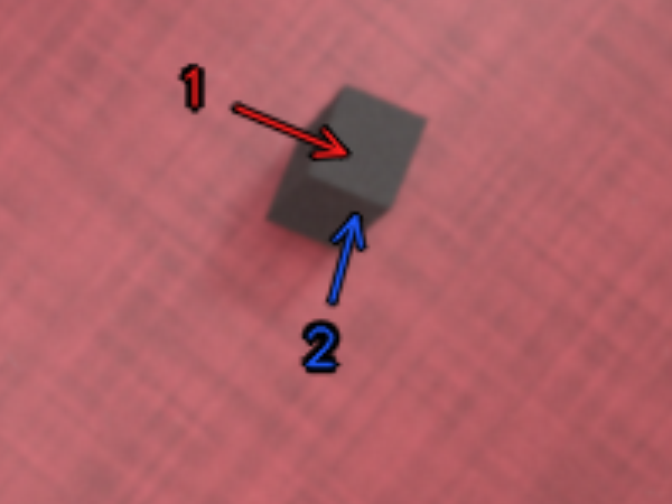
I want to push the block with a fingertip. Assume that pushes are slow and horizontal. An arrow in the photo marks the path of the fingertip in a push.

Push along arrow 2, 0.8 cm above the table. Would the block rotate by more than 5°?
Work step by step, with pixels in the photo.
The push goes from [332, 301] to [355, 217].
In the photo, it goes mostly up.
The center of mass is at [343, 171].
The push's line passes right of the center of mass.
Pushing up, right of the center of mass, turns it counterclockwise.
Answer: Yes
